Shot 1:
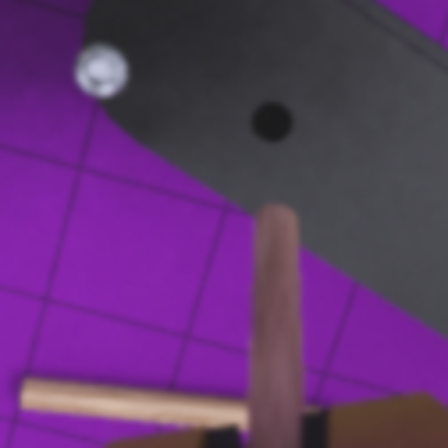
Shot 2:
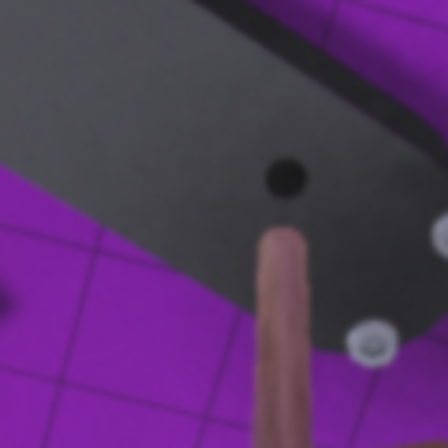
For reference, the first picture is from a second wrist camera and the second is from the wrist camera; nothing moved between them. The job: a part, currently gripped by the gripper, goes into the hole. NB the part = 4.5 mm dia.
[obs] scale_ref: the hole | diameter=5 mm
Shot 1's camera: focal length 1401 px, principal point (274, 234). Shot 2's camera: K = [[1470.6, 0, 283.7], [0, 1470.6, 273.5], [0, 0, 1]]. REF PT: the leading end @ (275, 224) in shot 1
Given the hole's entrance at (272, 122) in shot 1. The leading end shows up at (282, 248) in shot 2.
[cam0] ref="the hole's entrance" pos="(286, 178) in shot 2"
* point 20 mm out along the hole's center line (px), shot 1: (269, 179)
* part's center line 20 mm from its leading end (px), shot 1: (275, 312)
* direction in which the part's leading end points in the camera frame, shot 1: [0.00, -0.40, 0.92]
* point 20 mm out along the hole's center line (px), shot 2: (288, 251)
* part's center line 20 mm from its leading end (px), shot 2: (282, 339)
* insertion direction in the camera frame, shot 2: [-0.01, -0.43, 0.90]
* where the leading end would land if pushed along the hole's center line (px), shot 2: (280, 154)
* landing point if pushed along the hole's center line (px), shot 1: (277, 145)

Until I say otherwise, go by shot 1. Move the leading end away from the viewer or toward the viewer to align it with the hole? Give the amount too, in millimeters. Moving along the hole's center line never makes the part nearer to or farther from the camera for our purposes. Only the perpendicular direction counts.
2.9 mm toward

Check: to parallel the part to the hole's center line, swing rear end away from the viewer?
no

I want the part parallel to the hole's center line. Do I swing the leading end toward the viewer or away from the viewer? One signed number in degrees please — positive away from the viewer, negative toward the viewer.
2

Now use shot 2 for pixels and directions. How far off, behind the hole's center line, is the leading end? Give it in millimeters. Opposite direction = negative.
-2.9

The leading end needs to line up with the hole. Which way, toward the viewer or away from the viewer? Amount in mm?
2.9 mm away
